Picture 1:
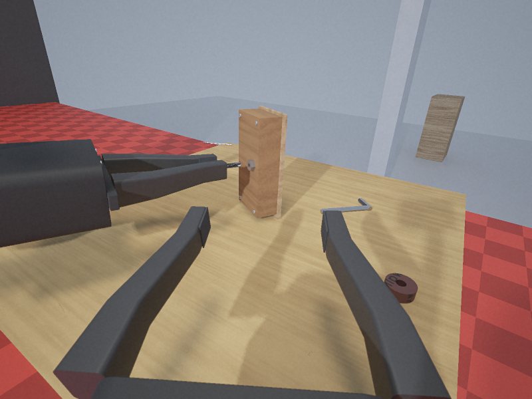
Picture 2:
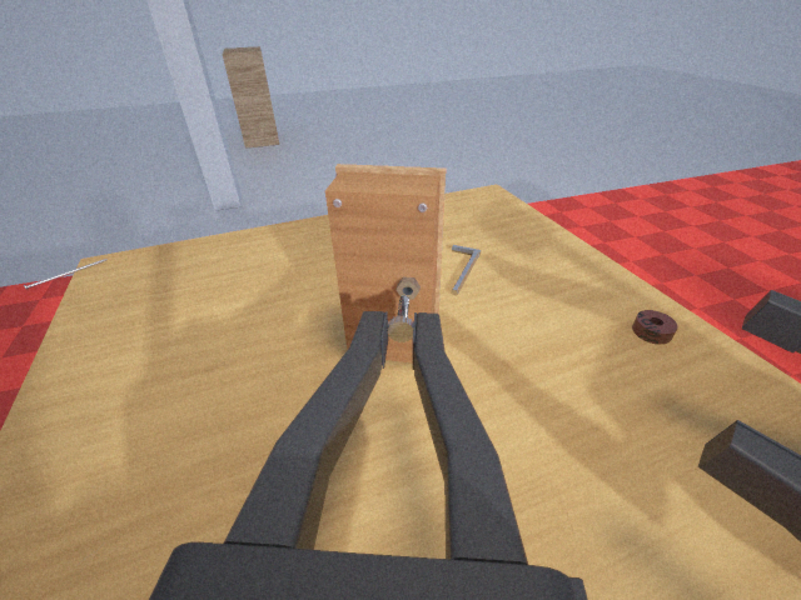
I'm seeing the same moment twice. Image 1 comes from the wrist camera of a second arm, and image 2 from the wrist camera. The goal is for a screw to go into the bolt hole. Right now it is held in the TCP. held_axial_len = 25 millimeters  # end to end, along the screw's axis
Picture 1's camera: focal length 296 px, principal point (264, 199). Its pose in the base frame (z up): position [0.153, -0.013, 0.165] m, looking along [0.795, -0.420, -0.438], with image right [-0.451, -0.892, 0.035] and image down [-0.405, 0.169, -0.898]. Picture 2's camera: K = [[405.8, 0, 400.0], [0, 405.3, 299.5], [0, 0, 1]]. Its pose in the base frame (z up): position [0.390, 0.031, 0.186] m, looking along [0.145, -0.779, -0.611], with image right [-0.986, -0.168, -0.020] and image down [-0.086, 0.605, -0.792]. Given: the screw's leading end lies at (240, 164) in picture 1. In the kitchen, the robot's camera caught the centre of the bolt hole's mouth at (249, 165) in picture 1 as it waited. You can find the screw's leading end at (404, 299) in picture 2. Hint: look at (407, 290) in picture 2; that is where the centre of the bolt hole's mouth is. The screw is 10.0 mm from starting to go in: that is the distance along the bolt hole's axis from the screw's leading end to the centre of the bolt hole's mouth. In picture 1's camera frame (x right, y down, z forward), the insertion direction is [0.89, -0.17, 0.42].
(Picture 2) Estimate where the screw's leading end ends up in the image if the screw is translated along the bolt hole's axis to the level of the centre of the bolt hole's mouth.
(407, 287)

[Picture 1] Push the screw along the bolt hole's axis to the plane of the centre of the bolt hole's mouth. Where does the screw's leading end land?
(249, 163)

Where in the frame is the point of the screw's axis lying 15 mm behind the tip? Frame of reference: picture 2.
(402, 317)

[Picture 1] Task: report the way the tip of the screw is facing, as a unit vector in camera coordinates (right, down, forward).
[0.84, -0.16, 0.52]

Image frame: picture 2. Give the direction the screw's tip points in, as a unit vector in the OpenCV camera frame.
[0.07, -0.57, 0.82]

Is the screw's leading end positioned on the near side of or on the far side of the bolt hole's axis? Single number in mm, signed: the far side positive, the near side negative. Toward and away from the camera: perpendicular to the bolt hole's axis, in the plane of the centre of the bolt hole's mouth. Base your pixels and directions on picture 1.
-1

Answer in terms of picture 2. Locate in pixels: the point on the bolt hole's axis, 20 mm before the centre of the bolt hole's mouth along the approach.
(401, 315)

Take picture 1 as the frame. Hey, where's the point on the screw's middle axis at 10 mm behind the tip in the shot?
(231, 165)

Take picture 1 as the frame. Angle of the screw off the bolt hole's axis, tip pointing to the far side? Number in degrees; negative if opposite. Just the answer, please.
6

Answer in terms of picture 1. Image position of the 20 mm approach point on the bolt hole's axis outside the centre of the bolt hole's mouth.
(230, 167)

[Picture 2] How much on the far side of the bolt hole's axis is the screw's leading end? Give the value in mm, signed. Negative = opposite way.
-2

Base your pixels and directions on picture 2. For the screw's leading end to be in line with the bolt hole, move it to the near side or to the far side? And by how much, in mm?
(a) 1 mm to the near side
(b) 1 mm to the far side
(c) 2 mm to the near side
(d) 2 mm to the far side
d
